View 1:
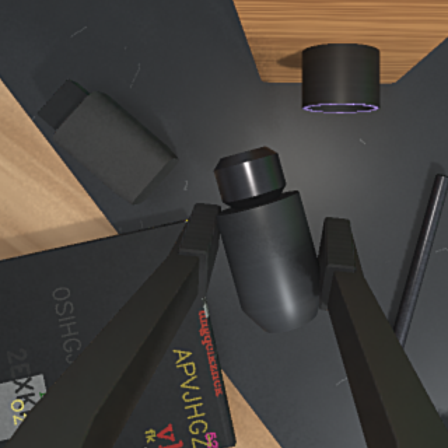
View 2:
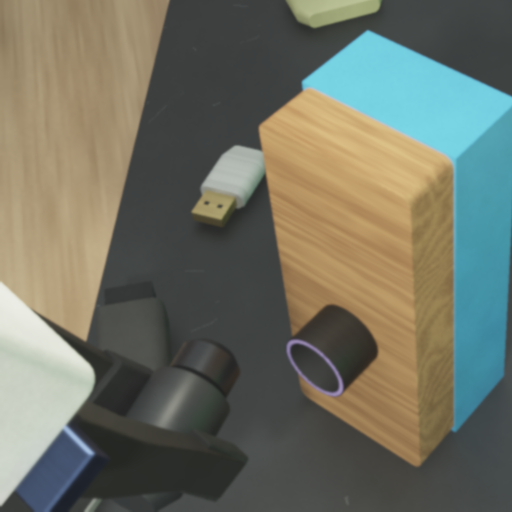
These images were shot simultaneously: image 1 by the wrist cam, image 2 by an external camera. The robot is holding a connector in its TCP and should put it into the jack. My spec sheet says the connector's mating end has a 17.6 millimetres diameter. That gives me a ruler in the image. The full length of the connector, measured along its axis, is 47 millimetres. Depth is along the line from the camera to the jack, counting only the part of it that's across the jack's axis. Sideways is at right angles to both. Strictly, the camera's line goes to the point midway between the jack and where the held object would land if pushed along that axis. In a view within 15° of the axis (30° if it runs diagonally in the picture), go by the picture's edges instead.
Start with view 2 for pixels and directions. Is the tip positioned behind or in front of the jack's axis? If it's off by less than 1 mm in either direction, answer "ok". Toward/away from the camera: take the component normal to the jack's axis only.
Behind
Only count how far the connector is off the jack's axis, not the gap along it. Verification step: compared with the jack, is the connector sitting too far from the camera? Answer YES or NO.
YES
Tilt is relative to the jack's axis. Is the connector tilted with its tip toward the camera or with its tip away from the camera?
It's tilted 5° with its tip away from the camera.
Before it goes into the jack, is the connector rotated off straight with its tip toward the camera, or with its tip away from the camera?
It's rotated with its tip away from the camera.
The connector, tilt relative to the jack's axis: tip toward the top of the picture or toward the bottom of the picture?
Up
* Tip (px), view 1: [243, 152]
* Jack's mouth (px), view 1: [340, 108]
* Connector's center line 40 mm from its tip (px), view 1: [283, 295]
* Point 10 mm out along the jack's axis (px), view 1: [340, 145]
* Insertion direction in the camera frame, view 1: [0.00, -1.00, 0.02]
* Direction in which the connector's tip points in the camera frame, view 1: [-0.26, -0.96, -0.05]
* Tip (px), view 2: [215, 352]
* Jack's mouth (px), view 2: [314, 368]
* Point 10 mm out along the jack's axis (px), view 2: [290, 392]
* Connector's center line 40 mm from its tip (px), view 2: [142, 474]
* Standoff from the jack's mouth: 11.7 mm
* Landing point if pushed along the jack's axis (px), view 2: [245, 325]
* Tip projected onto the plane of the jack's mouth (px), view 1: [243, 108]
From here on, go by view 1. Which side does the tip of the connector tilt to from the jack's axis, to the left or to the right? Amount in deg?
Left, 16°
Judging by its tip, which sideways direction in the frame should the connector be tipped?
Right
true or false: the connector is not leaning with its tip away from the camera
true
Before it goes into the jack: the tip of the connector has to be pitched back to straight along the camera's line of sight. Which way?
Away from the lens
